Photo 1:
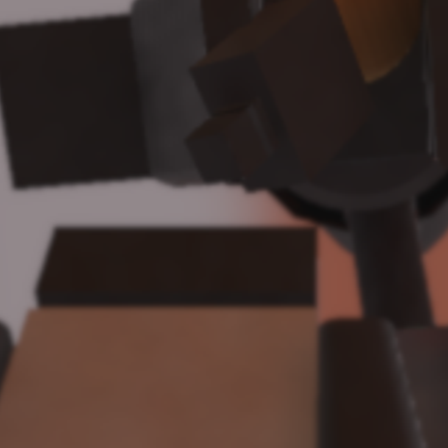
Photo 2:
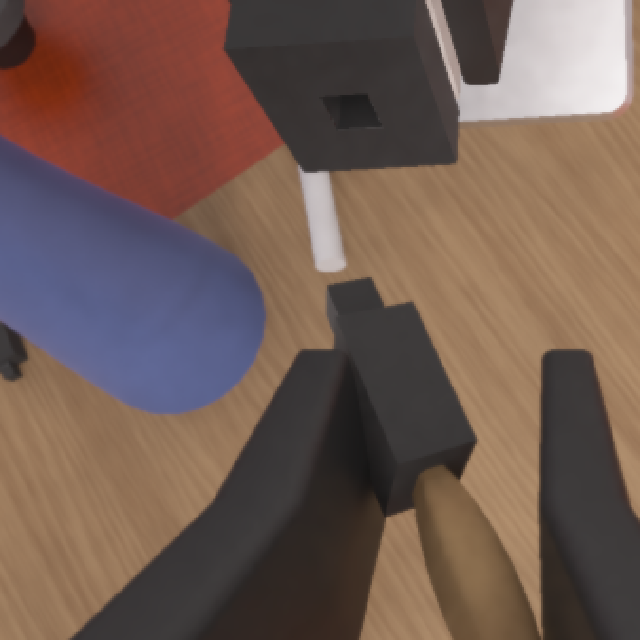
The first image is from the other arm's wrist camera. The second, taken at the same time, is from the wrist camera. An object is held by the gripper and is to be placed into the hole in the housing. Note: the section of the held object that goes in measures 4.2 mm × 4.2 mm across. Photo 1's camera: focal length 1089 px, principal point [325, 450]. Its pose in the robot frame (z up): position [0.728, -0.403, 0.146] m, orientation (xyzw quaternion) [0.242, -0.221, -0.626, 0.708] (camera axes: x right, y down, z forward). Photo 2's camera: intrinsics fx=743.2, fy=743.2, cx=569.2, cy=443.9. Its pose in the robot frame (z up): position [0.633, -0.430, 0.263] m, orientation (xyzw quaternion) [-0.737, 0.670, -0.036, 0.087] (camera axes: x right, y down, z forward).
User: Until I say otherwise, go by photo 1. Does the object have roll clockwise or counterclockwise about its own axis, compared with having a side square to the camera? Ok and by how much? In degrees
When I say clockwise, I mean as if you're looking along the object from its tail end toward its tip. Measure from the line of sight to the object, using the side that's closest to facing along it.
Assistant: Counterclockwise, 23.3°
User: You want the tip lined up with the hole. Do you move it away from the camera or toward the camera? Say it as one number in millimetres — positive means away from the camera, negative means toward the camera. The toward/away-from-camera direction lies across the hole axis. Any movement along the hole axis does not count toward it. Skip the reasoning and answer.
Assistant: 2.5
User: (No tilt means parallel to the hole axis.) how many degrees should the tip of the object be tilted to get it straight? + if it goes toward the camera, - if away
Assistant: +5.1°
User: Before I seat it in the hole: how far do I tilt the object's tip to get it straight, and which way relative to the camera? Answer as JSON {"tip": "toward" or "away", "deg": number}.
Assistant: {"tip": "toward", "deg": 5.1}
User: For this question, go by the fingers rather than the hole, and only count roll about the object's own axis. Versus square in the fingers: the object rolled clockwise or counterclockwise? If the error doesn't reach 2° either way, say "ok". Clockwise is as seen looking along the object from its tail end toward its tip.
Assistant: Clockwise
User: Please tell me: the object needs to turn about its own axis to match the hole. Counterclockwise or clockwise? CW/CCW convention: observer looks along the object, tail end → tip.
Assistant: Counterclockwise
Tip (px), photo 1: [214, 160]
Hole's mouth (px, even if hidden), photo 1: [197, 329]
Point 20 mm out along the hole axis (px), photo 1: [217, 176]
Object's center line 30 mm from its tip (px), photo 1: [367, 15]
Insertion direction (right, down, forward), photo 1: [0.00, 0.71, -0.71]
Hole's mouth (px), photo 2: [352, 112]
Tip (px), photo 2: [347, 294]
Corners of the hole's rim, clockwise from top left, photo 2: [320, 97], [366, 94], [381, 127], [338, 130]
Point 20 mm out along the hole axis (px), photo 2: [334, 299]
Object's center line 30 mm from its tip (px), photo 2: [475, 589]
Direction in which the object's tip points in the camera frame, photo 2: [-0.43, -0.85, 0.29]
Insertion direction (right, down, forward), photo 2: [-0.01, -0.96, 0.29]
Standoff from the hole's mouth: 18.1 mm
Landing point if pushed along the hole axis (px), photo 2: [361, 131]
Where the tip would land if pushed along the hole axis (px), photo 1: [194, 298]
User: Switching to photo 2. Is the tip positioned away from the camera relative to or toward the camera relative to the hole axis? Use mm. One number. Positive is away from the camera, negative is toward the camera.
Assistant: 2.4
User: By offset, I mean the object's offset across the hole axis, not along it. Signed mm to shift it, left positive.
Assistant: 1.1 mm
